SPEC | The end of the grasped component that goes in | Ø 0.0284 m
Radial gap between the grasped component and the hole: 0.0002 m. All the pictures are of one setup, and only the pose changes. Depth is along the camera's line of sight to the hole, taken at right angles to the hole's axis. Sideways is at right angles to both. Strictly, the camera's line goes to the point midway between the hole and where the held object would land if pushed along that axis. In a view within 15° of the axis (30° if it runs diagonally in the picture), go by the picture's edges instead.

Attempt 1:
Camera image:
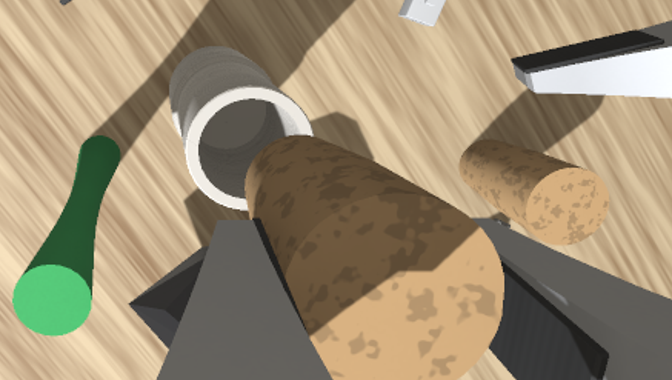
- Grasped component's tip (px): [297, 186]
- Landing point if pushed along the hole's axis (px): [271, 150]

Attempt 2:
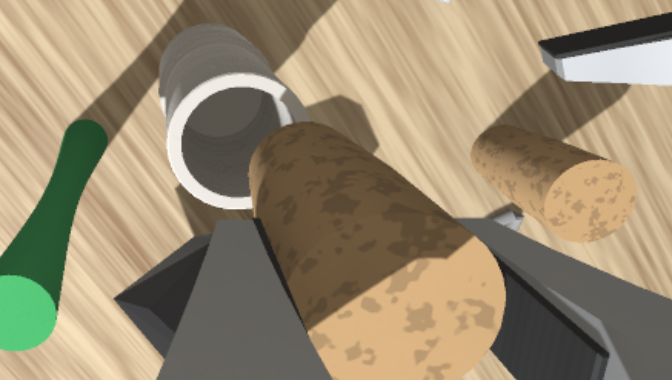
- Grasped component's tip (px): [302, 172]
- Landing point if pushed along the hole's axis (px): [288, 152]

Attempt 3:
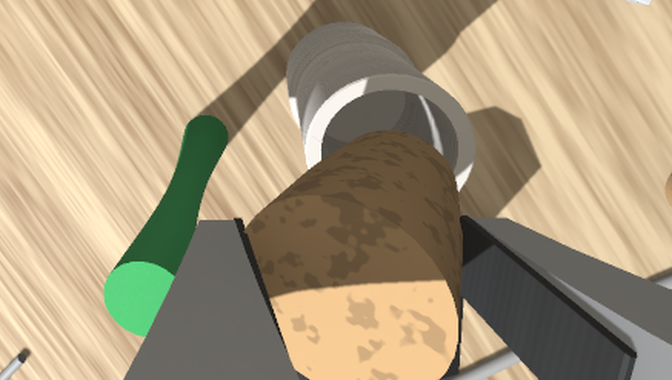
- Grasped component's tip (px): [392, 184]
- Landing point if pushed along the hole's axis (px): [384, 169]

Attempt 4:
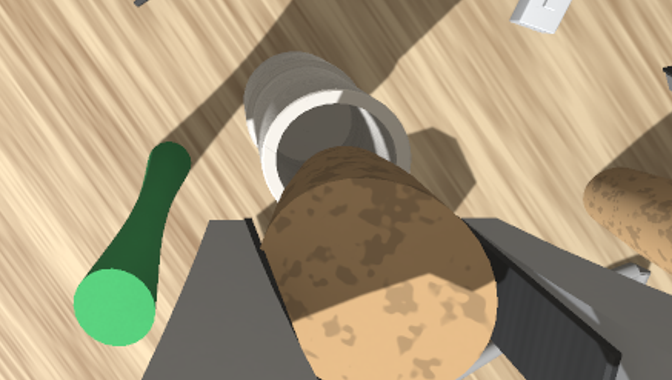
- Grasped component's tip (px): [347, 199]
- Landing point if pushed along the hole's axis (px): [334, 178]

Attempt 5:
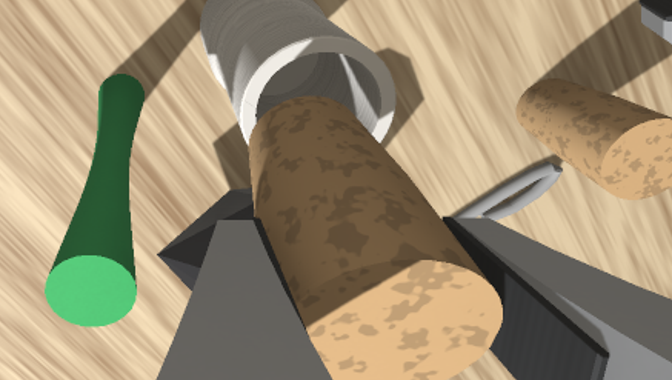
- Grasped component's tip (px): [303, 143]
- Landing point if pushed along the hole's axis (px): [293, 126]

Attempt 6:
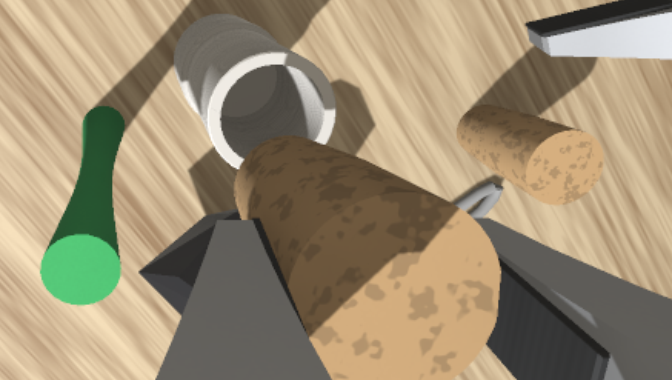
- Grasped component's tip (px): [286, 187]
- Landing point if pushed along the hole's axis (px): [257, 145]

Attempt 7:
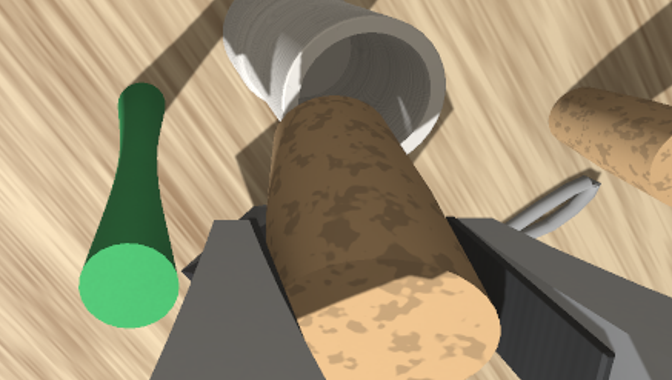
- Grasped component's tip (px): [330, 143]
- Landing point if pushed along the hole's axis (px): [324, 136]

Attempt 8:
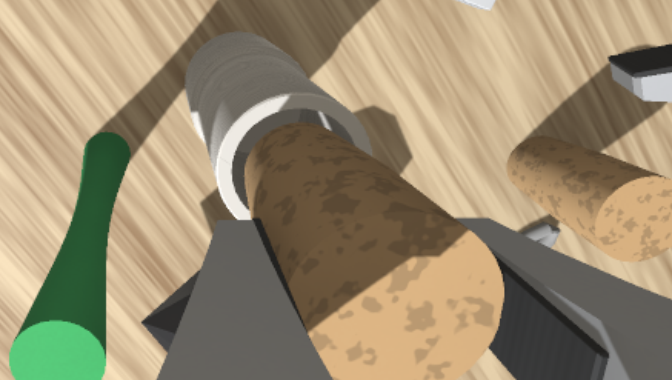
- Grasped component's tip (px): [297, 173]
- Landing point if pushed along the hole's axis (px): [294, 169]
